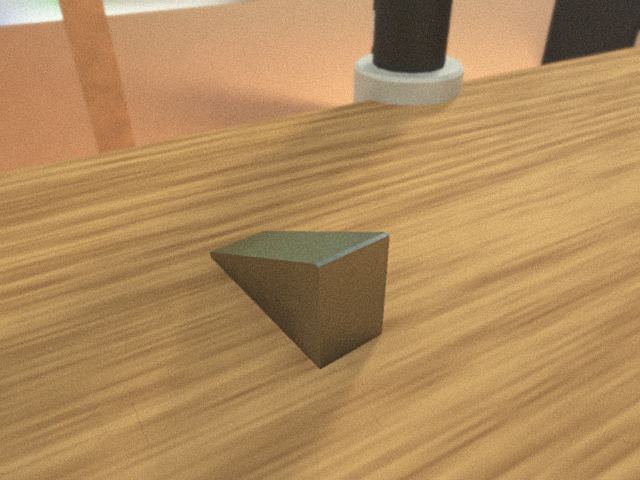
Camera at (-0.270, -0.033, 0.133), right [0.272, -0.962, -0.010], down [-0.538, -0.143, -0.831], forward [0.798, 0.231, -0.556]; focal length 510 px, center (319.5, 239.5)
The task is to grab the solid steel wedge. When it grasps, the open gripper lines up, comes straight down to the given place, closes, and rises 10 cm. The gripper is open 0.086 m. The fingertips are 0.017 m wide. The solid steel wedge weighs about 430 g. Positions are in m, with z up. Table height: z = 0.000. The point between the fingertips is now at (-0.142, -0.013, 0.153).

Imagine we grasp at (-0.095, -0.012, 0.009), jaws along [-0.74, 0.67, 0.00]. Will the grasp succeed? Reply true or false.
false
